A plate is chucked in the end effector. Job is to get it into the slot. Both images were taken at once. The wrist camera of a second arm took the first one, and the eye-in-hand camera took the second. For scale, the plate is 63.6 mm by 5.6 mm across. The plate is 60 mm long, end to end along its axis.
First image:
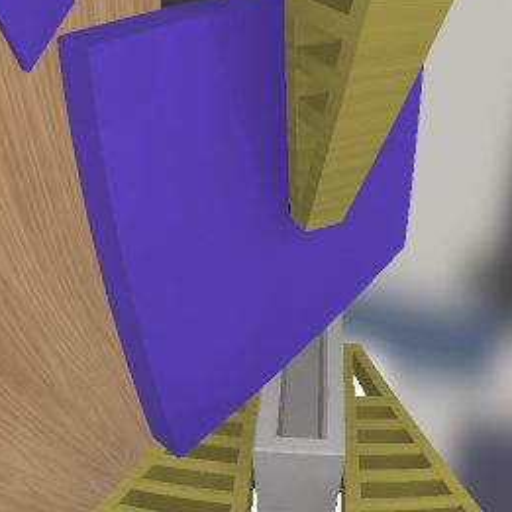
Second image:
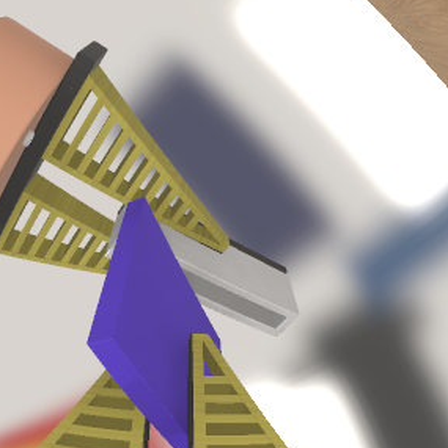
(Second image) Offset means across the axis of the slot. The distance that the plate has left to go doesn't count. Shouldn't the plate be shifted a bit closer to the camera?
No
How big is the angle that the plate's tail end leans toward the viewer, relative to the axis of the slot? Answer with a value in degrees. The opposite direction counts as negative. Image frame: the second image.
2
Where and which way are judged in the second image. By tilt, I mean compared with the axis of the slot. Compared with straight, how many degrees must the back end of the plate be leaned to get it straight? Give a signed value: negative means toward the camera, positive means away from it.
+2°
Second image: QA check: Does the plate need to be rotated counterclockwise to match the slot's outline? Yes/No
Yes
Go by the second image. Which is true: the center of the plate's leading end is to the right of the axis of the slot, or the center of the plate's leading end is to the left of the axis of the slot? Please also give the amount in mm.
left, 10 mm
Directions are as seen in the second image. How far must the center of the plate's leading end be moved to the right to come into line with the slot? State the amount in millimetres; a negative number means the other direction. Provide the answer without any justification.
10
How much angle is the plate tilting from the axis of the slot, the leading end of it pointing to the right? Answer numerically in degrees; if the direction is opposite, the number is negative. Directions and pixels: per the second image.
0
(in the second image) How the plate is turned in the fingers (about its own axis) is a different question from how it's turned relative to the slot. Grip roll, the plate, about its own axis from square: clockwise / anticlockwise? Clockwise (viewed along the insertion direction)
anticlockwise
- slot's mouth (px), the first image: [306, 295]
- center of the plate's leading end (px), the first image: [301, 332]
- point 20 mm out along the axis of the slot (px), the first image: [311, 211]
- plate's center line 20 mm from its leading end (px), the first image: [301, 244]
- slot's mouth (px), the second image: [207, 291]
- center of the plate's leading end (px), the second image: [178, 279]
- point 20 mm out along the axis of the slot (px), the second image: [209, 332]
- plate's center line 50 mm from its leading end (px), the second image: [172, 399]
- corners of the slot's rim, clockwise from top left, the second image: [128, 241], [287, 318], [275, 329], [117, 255]
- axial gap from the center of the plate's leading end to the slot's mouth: 2 mm
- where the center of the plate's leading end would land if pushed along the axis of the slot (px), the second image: [178, 275]
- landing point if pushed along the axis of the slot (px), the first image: [301, 339]
